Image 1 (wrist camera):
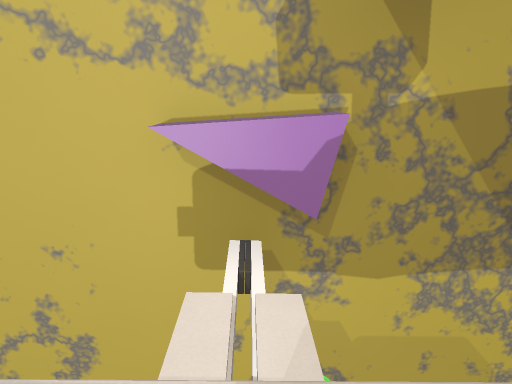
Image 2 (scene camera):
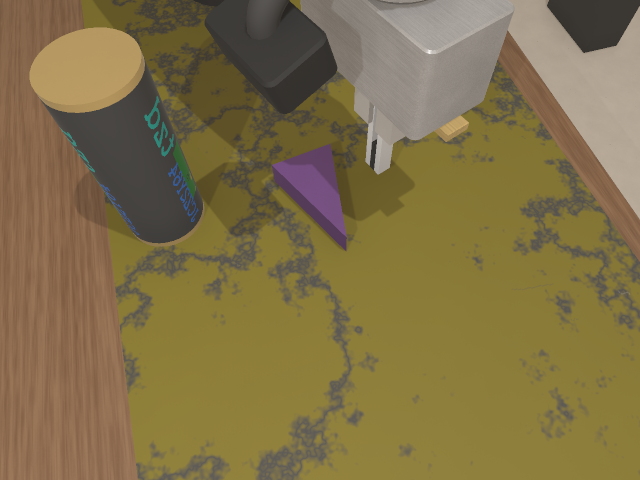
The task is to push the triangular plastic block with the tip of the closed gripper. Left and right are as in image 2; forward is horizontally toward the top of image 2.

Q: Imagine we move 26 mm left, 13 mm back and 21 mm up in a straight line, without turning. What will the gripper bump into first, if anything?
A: Nothing
